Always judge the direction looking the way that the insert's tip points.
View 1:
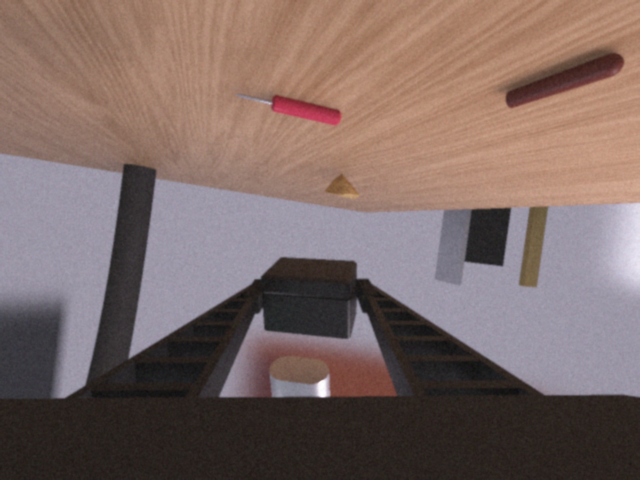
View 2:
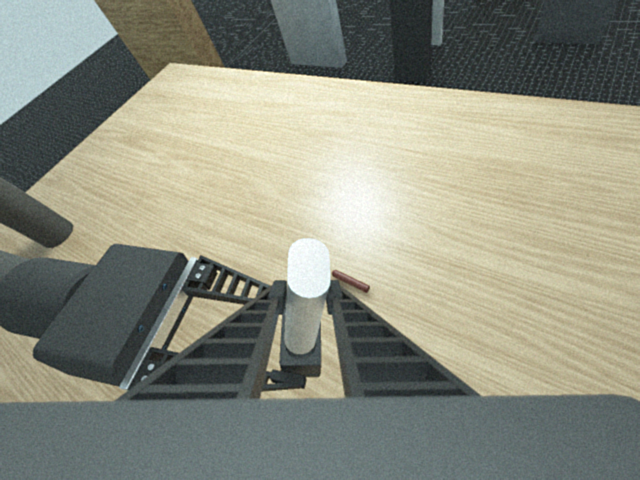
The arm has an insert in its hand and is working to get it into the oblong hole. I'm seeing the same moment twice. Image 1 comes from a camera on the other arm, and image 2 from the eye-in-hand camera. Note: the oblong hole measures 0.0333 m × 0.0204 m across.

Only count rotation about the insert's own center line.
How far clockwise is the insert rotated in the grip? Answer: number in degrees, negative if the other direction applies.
0
